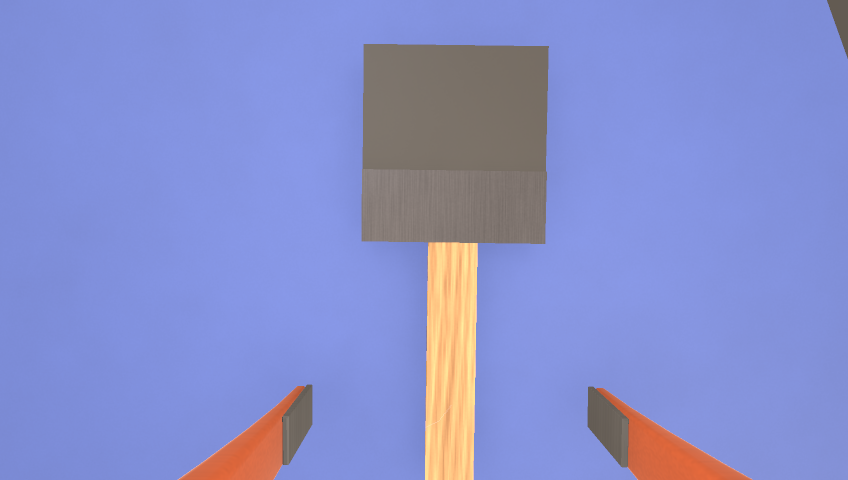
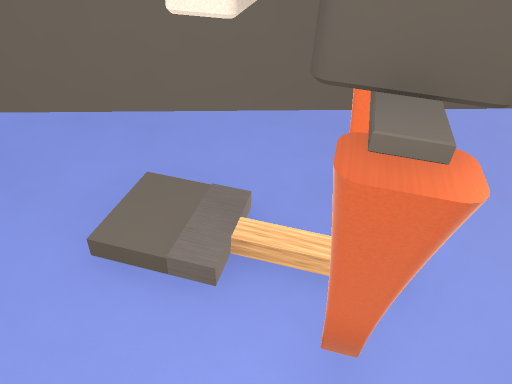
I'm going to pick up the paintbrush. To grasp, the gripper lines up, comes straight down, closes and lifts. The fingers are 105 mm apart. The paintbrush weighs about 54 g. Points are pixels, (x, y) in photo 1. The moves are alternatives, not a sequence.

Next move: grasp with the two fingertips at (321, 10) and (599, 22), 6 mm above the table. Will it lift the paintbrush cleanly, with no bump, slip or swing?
No.

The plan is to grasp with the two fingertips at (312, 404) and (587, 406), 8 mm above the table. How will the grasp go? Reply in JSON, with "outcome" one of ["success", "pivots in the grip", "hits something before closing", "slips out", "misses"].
{"outcome": "success"}

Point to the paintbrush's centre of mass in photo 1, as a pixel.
(451, 218)

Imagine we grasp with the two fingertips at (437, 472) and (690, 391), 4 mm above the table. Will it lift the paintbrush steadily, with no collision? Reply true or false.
false

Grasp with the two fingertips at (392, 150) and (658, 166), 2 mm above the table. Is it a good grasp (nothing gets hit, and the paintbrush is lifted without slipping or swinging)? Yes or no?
No

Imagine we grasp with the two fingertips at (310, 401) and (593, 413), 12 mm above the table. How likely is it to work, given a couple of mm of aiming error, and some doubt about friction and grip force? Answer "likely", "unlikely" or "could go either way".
could go either way
